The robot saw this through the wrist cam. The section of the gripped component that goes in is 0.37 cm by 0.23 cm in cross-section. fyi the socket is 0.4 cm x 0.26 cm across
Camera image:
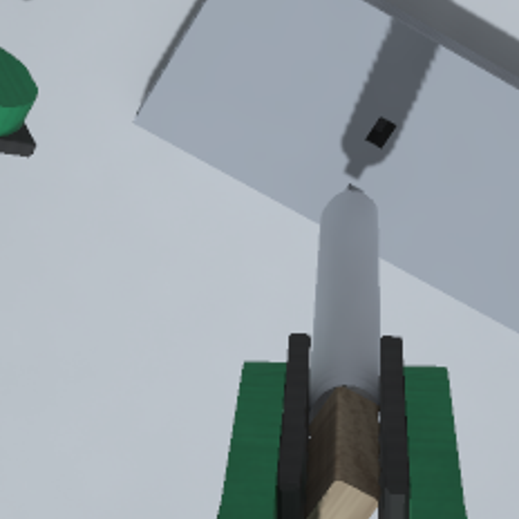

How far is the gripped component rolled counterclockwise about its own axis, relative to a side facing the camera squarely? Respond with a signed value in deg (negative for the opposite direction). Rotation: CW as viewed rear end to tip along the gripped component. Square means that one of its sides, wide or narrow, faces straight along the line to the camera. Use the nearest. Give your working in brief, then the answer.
Across its tip, its midline runs from [342, 193] to [356, 201]
Square to the camera, that would run from [341, 196] to [358, 197]
So it's rolled about 30° clockwise
=> -30
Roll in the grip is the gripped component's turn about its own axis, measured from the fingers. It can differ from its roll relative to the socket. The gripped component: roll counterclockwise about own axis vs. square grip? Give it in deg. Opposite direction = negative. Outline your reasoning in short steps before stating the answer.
Across its tip, its midline runs from [342, 193] to [356, 201]
Square in the fingers, that would run from [341, 196] to [358, 197]
So it's rolled about 30° clockwise
=> -30
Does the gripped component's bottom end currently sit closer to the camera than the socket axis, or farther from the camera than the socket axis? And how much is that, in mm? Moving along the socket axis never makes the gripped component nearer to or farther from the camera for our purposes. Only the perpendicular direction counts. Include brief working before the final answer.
Tip at [349, 197], socket at [381, 132]
Gap along the axis ≈ 3.9 mm
Pushed straight in, it lands at [349, 184]
Its miss has a component of 51.5 px farther from the camera
Scale that way ≈ 6.57 px/mm
Offset = 51.5 / 6.57 = 7.8 mm
=> Farther, 7.8 mm
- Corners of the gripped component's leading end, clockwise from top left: [349, 182], [363, 190], [349, 211], [335, 203]
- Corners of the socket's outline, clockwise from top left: [380, 116], [396, 125], [381, 148], [365, 139]
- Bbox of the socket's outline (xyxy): [365, 116, 396, 148]
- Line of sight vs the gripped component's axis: 28 degrees
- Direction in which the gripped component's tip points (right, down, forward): [0.04, -0.33, 0.94]
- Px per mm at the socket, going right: 7.3
